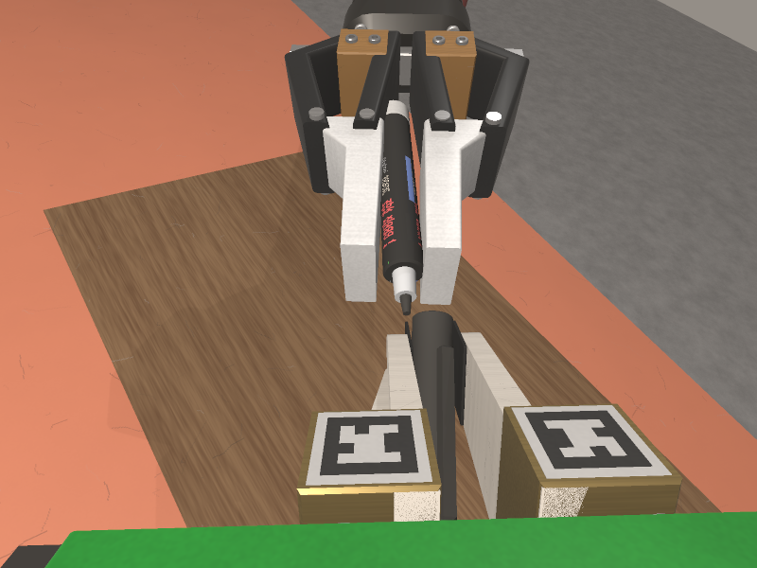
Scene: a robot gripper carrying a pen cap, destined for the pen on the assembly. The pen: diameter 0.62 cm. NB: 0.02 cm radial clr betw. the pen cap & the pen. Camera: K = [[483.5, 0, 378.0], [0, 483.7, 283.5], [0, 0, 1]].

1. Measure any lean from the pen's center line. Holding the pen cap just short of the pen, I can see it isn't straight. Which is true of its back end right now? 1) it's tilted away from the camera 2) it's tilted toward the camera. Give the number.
1
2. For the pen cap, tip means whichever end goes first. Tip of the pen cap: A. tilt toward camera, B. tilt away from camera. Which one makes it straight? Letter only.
B
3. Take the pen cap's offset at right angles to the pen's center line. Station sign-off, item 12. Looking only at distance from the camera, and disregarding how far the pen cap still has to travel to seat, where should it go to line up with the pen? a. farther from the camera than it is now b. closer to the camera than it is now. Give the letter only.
b
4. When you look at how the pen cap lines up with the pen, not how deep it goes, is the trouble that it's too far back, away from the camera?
Yes
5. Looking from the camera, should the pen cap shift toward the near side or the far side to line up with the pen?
Near side
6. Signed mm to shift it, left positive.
6.2 mm
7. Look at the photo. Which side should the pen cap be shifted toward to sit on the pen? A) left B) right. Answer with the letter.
A
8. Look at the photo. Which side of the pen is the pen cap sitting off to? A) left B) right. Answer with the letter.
B
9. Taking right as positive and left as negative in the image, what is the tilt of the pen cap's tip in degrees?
5°
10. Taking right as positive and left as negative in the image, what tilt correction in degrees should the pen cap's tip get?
-5°
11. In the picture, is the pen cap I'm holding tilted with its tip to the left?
No
